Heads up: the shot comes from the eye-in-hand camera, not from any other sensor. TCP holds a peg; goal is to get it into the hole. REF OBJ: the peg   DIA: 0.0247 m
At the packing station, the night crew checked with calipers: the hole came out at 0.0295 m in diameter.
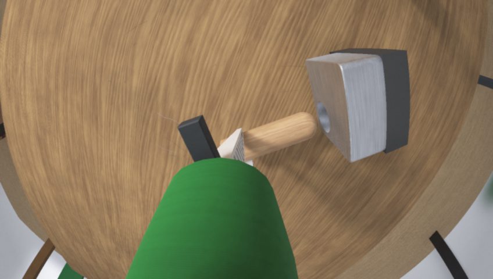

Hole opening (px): [323, 116]
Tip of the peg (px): [315, 121]
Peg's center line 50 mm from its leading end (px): [262, 140]
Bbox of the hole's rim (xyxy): [317, 101, 330, 132]
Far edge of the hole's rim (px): [319, 118]
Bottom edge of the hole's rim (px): [327, 132]
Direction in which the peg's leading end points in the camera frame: [0.93, -0.33, -0.14]
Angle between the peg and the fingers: 89°
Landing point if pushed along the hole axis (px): [325, 118]
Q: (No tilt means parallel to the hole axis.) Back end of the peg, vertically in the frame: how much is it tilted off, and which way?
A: 3°, down
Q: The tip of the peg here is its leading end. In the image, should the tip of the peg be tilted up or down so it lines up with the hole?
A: down
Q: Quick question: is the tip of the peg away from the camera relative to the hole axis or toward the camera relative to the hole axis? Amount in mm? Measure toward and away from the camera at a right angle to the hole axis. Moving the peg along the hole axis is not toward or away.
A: Hard to tell from this view: somewhere between 9.0 mm toward and 4.0 mm away. I'd look again from closer, or from another side.
